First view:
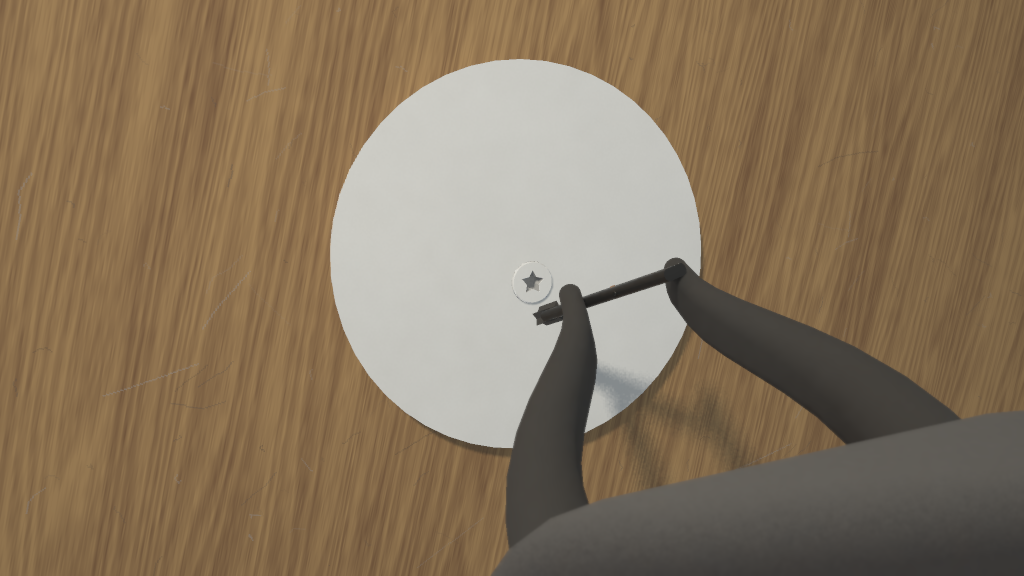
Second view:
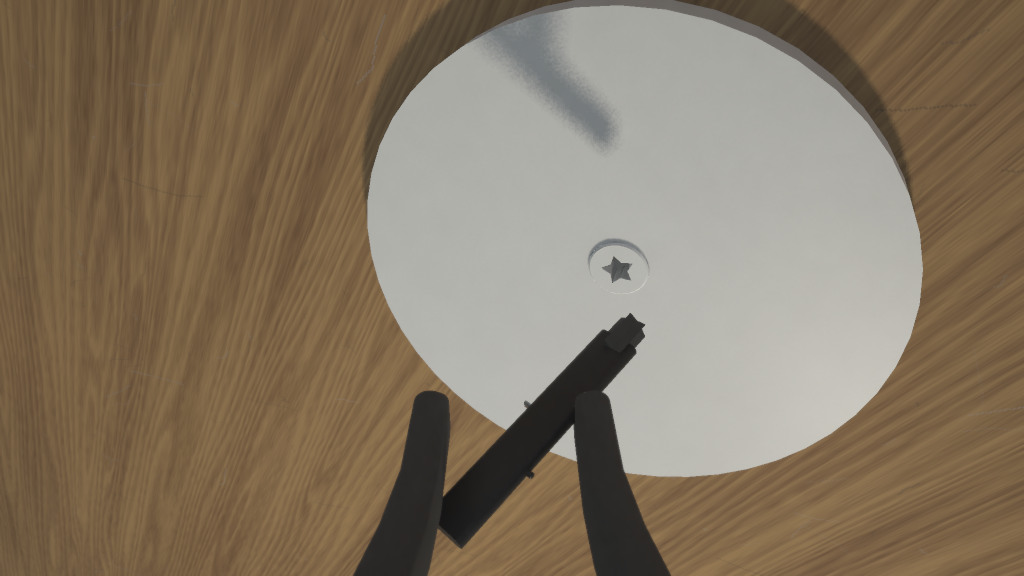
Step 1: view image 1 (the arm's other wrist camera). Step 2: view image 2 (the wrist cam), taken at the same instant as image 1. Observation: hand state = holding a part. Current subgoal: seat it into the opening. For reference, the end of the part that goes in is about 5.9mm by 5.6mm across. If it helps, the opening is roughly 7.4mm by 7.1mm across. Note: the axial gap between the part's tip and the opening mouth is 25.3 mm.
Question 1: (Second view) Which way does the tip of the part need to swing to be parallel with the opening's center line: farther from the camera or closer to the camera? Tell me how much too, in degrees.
Farther, 18°
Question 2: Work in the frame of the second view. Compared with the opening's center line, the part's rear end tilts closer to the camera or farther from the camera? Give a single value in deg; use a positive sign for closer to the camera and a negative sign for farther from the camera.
-18
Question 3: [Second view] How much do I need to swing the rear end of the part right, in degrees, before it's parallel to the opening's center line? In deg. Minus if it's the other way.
21
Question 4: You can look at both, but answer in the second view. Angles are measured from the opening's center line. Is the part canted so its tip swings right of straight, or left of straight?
Right
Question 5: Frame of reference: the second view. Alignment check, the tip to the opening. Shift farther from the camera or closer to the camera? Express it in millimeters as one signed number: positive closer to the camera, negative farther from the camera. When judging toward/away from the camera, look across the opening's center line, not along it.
-6.9
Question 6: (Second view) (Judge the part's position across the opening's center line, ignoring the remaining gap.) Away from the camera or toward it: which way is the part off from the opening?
toward
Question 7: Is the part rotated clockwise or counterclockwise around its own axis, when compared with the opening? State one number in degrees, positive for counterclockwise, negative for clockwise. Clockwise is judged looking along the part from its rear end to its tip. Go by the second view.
-3
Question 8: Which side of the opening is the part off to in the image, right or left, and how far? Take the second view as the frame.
Right, 7.0 mm
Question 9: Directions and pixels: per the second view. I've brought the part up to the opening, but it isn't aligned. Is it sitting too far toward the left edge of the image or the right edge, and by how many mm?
The right edge, 7.0 mm
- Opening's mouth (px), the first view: (532, 282)
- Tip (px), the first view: (540, 317)
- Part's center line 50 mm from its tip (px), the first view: (669, 274)
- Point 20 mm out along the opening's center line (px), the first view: (554, 288)
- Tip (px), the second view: (634, 324)
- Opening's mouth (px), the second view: (617, 270)
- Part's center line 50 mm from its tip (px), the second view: (452, 522)
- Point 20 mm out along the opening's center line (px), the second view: (598, 322)
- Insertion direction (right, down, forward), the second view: [0.33, -0.56, 0.76]
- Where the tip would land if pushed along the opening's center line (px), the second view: (655, 255)
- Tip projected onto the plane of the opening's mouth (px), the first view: (514, 306)
